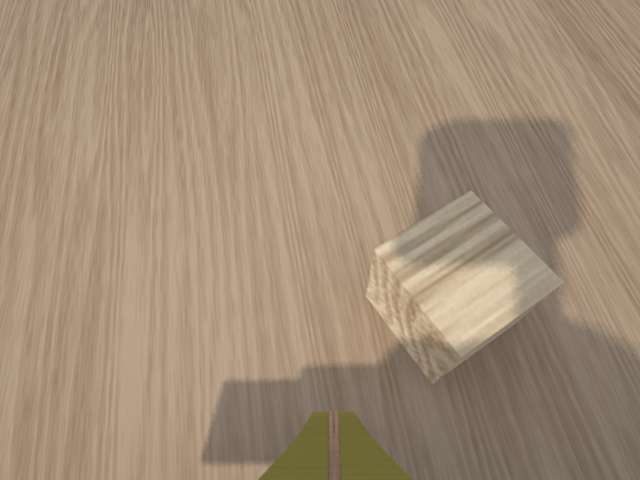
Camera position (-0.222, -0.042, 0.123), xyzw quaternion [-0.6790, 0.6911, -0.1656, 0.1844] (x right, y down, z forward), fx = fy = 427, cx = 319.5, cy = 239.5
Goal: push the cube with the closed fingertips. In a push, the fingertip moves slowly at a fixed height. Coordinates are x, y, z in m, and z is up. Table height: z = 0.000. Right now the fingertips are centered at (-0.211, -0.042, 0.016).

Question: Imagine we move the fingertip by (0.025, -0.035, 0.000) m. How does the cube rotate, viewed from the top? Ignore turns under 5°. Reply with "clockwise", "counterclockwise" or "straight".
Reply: counterclockwise

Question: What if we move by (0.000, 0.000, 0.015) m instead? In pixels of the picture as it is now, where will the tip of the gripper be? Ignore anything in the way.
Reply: (333, 409)

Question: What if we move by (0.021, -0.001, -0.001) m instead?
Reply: (337, 331)

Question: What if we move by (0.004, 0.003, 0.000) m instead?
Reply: (320, 400)
